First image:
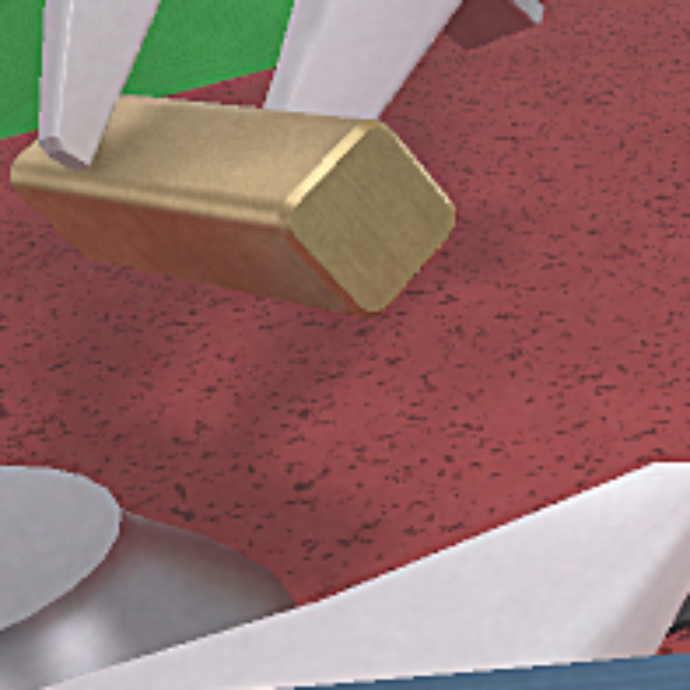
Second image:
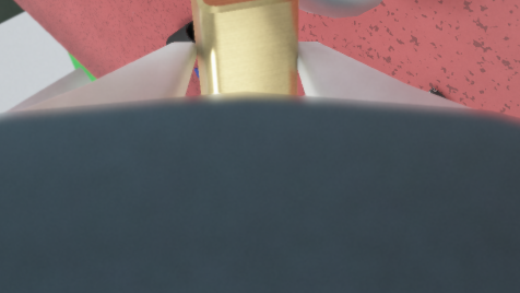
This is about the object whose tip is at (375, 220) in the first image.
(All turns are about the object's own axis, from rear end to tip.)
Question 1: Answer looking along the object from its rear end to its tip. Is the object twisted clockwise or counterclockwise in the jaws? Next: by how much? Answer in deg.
14 degrees counterclockwise

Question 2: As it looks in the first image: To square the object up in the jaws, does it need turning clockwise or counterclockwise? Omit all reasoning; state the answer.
counterclockwise

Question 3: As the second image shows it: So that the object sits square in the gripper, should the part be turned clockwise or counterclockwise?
clockwise

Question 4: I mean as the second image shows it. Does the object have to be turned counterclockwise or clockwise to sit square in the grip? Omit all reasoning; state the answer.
clockwise
